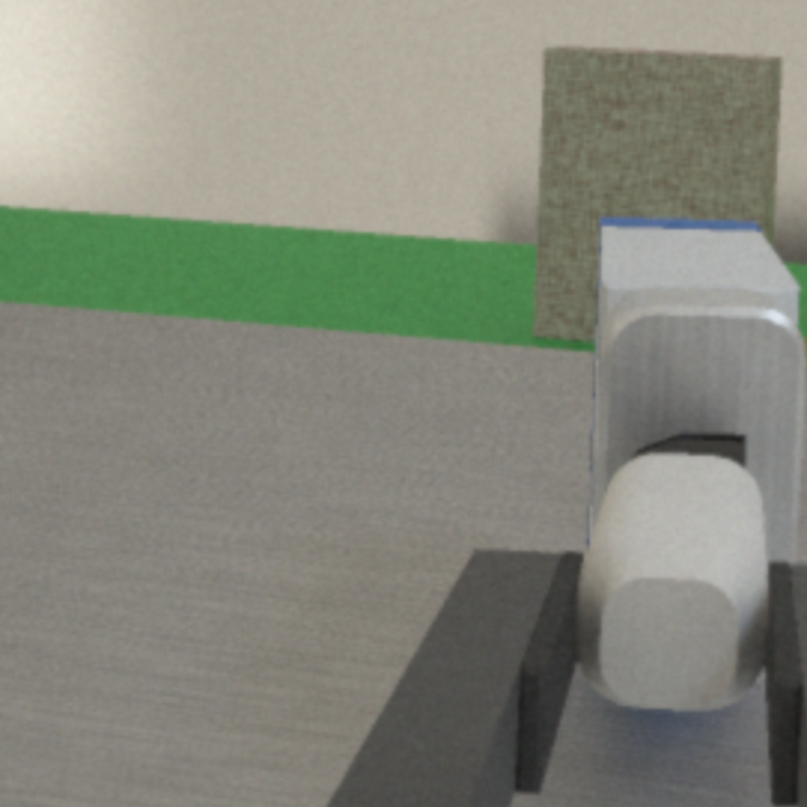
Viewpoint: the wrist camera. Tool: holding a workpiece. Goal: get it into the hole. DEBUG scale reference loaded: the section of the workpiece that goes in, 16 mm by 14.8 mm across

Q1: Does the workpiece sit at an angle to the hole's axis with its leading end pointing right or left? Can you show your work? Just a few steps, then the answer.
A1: Leading end at [686, 498]
30 mm back along its center line: [676, 577]
If it were straight, that would be at [702, 593]
The difference has a component of 22.7 px left
At about 8.94 px/mm, that's 22.7 / 8.94 = 2.5 mm
Its rear end leans asin(2.5 / 30) = 5° that way, so its leading end points right
So: Right

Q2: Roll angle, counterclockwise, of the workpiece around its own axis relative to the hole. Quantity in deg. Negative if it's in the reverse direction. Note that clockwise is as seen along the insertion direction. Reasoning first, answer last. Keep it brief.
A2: Across its leading end, its midline runs from [631, 495] to [741, 501]
Matched to the hole, that would run from [631, 495] to [741, 501]
So it's rolled about 0°
So: 0

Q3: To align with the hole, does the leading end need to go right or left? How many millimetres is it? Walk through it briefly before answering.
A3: Leading end at [686, 498], hole at [689, 491]
Gap along the axis ≈ 4.4 mm
Pushed straight in, it lands at [684, 487]
Its miss has a component of 4.2 px left
Scale that way ≈ 7.29 px/mm
Offset = 4.2 / 7.29 = 0.6 mm
So: 0.6 mm right

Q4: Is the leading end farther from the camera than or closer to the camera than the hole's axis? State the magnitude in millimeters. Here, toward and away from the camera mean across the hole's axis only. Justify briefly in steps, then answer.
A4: Leading end at [686, 498], hole at [689, 491]
Gap along the axis ≈ 4.4 mm
Pushed straight in, it lands at [684, 487]
Its miss has a component of 5.3 px closer to the camera
Scale that way ≈ 7.11 px/mm
Offset = 5.3 / 7.11 = 0.7 mm
So: 0.7 mm closer

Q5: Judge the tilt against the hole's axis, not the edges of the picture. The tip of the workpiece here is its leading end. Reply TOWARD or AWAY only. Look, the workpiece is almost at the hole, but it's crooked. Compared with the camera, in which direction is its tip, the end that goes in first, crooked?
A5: AWAY

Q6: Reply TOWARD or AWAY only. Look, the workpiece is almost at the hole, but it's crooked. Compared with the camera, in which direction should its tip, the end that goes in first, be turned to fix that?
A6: TOWARD
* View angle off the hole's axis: 20 degrees
